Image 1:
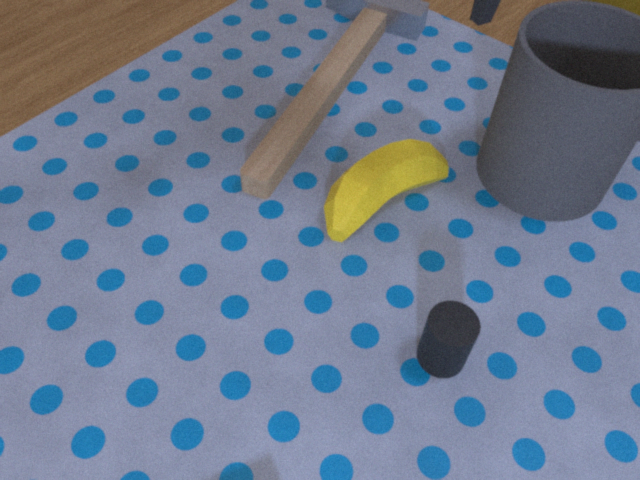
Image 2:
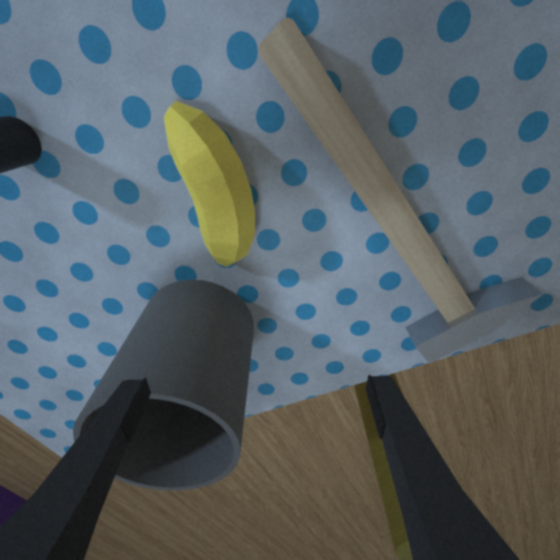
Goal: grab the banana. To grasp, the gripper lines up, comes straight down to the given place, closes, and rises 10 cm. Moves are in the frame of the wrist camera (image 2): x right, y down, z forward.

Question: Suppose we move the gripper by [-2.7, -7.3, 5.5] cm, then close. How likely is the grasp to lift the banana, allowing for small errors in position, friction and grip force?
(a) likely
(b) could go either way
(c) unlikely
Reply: c
